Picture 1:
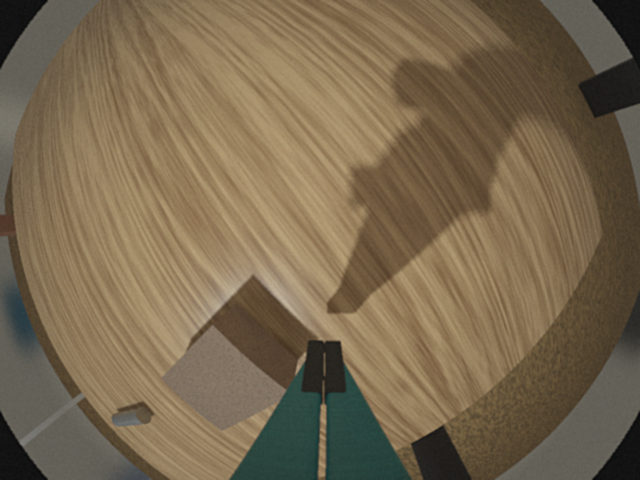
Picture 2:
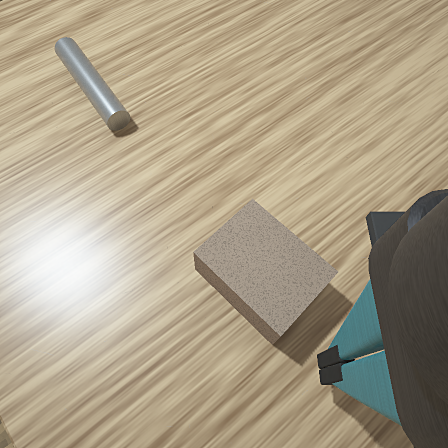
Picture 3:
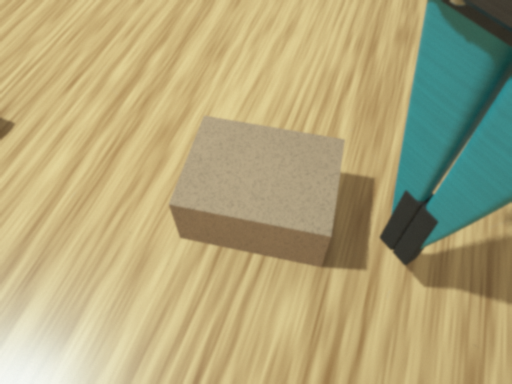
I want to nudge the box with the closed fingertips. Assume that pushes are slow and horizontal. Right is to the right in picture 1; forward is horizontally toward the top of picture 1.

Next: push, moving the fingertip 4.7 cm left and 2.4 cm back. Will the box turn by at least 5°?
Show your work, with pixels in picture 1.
The push goes from (324, 346) to (250, 371).
In picture 1, it goes mostly left.
The center of mass is at (226, 373). Projected to the push's height, it's at (222, 379).
The push's line passes through the center of mass.
Pushing left, through the center of mass, slides it with almost no turn.
Answer: No.

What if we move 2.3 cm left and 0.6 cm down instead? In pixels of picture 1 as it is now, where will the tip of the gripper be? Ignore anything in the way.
(287, 339)

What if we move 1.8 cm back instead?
(324, 370)

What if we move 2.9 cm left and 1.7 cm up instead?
(268, 359)

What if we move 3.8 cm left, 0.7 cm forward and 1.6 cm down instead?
(266, 321)

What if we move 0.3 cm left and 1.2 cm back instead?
(319, 361)

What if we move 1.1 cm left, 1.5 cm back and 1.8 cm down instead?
(308, 350)

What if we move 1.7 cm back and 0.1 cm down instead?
(324, 368)

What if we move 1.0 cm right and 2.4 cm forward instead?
(343, 308)
